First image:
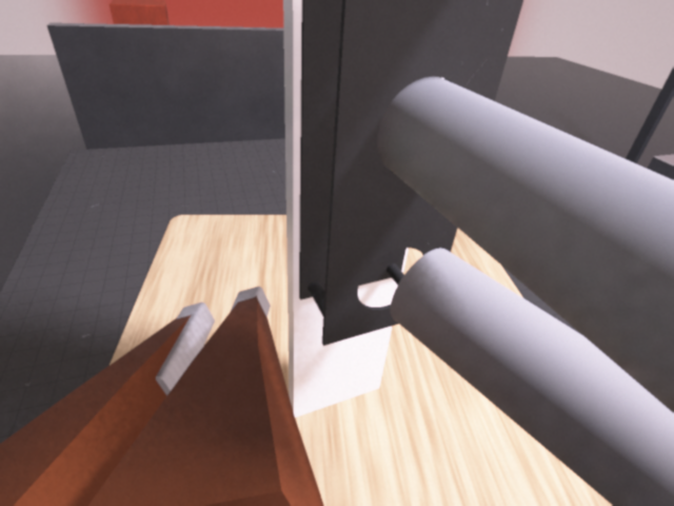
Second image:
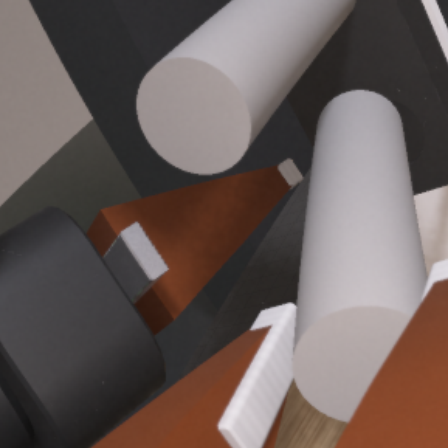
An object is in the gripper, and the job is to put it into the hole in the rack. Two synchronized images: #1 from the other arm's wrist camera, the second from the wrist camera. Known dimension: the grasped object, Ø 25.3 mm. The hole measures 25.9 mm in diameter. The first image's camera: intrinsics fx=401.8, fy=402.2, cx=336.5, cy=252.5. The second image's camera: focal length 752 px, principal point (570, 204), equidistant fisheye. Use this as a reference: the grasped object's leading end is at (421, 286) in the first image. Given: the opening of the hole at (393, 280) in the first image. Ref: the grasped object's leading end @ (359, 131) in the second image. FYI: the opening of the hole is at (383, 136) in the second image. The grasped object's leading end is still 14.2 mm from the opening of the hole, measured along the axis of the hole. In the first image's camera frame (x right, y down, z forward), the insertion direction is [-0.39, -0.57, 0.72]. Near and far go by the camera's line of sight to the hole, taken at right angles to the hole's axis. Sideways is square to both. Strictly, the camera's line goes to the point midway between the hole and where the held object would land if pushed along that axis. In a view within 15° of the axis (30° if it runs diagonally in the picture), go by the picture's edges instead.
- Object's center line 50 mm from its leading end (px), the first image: (595, 413)
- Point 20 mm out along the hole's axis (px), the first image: (426, 322)
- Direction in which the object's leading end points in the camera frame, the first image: [-0.62, -0.50, 0.61]
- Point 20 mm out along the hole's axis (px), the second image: (369, 168)
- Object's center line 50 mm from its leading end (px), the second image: (360, 210)
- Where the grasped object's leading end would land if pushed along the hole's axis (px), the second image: (370, 110)
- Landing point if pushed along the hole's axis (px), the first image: (397, 258)
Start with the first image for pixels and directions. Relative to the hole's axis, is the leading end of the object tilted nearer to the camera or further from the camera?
Nearer
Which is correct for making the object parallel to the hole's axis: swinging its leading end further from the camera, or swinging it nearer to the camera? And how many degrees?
Further, 9 degrees
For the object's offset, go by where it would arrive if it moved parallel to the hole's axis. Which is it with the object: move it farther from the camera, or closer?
Move it farther from the camera, 7.6 mm.
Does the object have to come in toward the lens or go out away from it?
out
